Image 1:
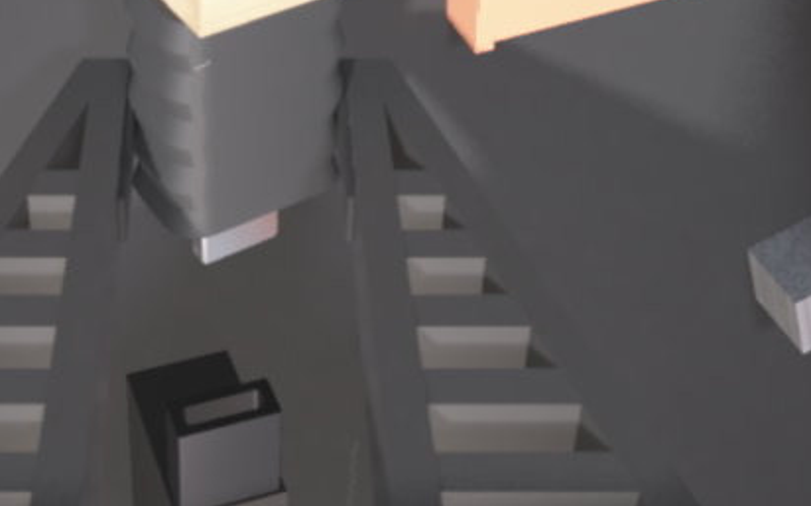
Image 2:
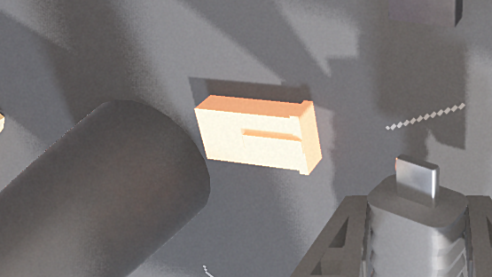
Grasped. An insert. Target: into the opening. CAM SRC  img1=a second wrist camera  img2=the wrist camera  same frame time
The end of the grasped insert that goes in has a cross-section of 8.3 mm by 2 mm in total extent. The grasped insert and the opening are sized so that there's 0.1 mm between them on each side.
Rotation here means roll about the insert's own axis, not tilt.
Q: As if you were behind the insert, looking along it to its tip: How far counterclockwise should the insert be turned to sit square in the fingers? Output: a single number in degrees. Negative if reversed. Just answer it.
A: -30
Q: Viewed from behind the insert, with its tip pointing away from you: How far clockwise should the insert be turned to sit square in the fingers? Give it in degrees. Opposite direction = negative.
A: 30
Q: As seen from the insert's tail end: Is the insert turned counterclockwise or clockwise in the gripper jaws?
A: Counterclockwise
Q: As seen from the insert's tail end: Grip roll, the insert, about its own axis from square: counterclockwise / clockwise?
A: Counterclockwise
